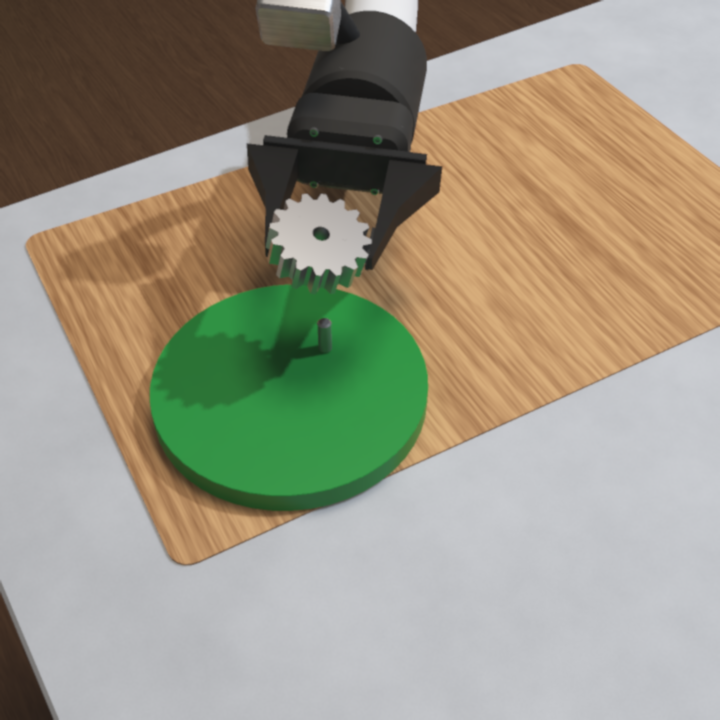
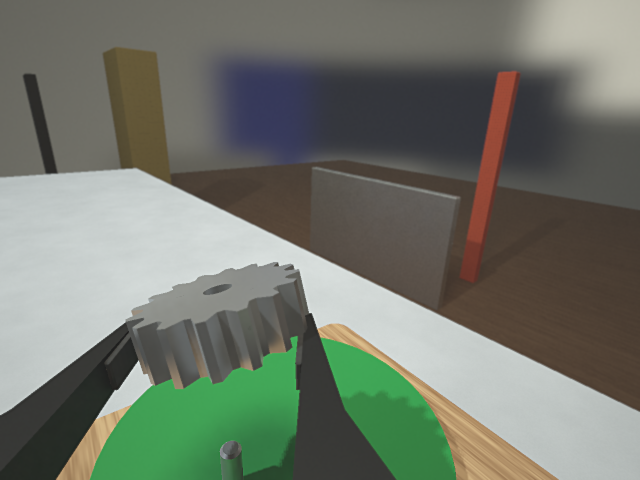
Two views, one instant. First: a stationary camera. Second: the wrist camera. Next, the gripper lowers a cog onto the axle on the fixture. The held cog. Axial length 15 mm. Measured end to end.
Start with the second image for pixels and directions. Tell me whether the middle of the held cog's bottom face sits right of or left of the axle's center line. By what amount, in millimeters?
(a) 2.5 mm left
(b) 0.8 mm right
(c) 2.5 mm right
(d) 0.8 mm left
c

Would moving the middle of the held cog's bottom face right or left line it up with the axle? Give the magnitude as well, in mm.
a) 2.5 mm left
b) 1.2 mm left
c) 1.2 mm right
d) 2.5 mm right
a

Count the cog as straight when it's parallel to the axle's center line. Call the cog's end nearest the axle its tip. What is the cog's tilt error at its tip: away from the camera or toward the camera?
The tip is off by 12° toward the camera.

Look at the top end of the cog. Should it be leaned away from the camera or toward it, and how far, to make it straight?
Toward the camera, 12 degrees

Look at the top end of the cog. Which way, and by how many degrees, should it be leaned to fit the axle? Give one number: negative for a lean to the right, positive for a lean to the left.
-11°

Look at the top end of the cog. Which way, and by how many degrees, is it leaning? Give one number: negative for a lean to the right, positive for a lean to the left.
+11°

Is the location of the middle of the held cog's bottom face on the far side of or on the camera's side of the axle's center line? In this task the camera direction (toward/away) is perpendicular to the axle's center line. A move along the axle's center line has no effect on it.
Camera's side

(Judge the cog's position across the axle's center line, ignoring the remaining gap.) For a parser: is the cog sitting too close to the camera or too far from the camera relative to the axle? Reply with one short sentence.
It is too close to the camera.

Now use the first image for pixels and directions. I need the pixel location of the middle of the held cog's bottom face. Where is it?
(315, 253)

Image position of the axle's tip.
(324, 321)

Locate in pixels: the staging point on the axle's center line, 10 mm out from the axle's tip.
(323, 308)

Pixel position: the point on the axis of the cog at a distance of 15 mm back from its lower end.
(321, 234)

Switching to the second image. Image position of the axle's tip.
(230, 447)

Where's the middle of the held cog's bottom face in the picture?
(231, 336)

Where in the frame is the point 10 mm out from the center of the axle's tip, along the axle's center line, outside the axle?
(228, 425)

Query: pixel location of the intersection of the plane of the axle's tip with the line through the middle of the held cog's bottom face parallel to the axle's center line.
(238, 449)

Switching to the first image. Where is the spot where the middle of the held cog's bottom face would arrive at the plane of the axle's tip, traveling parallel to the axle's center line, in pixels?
(319, 320)
